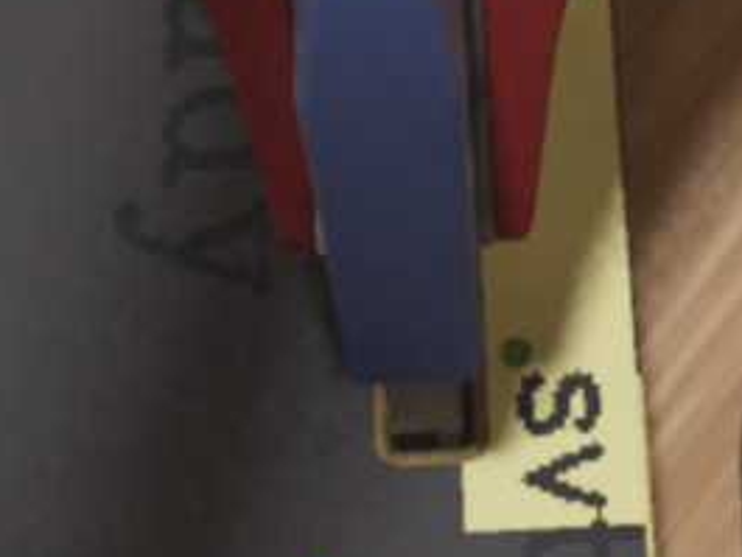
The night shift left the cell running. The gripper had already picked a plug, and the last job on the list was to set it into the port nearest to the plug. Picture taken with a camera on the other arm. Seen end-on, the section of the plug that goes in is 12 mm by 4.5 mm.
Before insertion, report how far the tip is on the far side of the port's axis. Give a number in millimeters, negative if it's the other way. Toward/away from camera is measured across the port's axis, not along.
0.1
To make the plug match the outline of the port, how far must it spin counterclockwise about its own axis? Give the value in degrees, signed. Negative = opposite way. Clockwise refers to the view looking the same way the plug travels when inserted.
0
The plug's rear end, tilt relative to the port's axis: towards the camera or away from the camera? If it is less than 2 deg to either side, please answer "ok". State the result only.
ok
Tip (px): (425, 345)
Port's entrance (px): (430, 358)
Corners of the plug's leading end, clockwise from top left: (387, 262), (458, 258), (464, 431), (391, 435)
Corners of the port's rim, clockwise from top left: (386, 270), (468, 266), (475, 448), (390, 453)
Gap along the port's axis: 1.6 mm
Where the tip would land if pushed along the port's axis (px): (426, 356)
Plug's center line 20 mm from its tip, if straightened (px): (405, 184)
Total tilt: 0 deg
